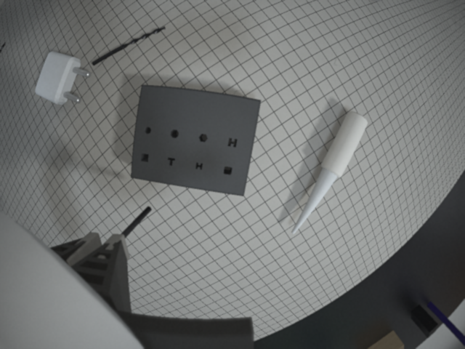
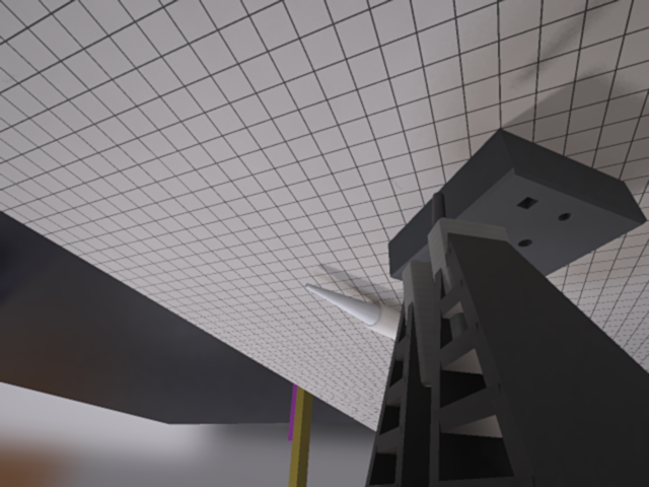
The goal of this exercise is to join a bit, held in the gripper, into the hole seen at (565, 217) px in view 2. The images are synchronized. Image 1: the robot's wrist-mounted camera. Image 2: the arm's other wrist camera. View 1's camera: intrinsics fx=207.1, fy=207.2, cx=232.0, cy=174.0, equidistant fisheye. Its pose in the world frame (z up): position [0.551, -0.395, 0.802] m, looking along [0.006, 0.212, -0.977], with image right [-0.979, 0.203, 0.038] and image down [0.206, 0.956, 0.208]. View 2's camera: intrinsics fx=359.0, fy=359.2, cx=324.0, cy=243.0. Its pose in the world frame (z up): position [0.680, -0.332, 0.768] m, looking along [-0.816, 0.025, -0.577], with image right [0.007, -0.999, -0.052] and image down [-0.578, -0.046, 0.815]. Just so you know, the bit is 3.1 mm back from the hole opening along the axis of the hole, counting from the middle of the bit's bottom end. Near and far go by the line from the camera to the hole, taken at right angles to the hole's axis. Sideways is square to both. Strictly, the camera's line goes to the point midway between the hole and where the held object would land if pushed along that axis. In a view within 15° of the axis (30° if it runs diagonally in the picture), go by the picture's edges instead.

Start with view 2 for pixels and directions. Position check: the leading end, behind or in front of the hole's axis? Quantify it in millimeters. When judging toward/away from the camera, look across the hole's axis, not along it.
in front, 31.3 mm
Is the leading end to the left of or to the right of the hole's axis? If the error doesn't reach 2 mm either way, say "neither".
left
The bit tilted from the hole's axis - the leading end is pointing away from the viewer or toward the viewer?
away
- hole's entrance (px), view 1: (147, 130)
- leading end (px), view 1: (149, 208)
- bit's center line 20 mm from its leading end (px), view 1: (129, 229)
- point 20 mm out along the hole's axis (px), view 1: (132, 130)
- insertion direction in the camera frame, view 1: [-0.04, -0.21, 0.98]
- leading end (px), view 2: (438, 196)
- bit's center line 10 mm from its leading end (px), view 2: (439, 212)
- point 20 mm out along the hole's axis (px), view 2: (588, 271)
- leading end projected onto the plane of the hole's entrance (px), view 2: (436, 188)
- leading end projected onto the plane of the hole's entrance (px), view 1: (151, 206)
